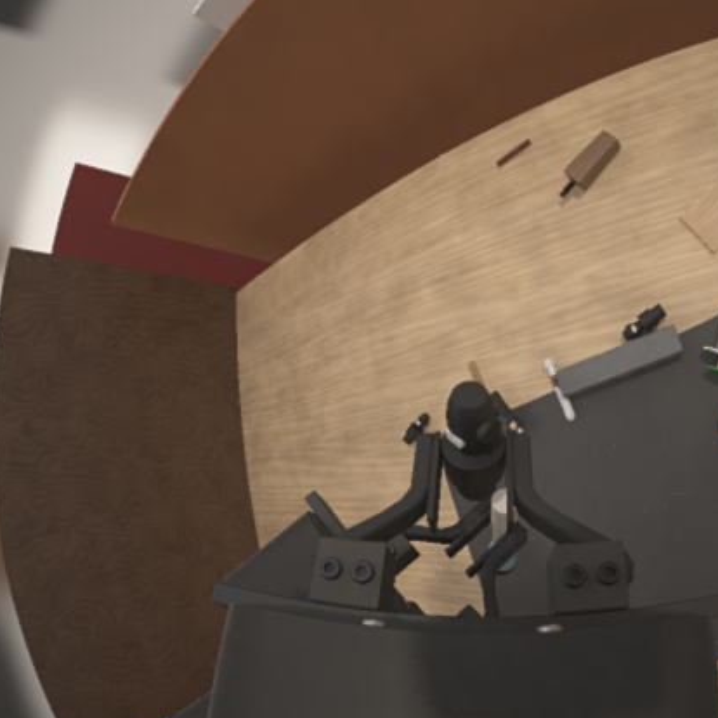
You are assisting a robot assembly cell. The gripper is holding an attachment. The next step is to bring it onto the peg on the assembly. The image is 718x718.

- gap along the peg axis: 12.0 mm
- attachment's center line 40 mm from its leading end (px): [470, 410]
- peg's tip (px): [505, 500]
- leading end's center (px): [476, 483]
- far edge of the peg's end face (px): [504, 488]
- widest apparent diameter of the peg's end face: 27 px
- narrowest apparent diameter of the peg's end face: 24 px
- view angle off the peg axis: 25 degrees
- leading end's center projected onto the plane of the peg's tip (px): [478, 498]

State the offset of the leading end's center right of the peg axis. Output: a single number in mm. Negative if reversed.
-9.7

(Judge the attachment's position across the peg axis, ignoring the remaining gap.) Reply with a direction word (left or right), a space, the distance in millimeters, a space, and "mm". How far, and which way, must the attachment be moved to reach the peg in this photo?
right 9.7 mm
